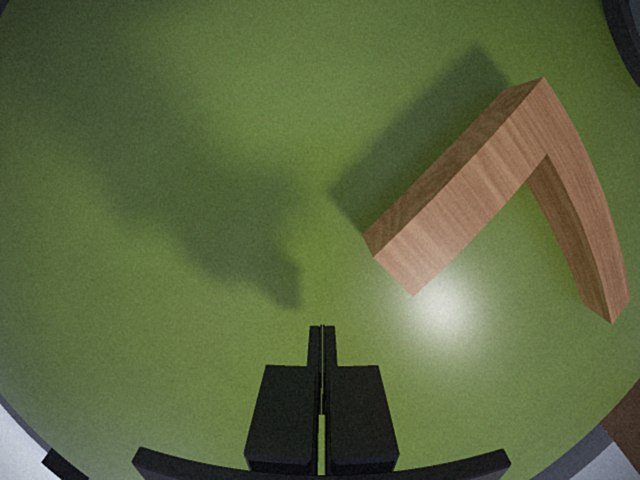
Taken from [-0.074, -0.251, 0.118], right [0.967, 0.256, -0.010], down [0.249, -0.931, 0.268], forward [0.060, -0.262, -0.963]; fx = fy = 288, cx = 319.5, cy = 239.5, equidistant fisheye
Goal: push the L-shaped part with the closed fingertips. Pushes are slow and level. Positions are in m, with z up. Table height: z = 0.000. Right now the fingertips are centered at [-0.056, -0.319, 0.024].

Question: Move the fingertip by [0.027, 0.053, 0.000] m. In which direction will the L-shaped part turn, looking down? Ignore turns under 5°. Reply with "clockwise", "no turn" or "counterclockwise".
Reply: clockwise

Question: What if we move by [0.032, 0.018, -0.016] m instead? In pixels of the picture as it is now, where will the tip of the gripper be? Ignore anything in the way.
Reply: [401, 305]

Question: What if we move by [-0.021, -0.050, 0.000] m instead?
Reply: [254, 411]
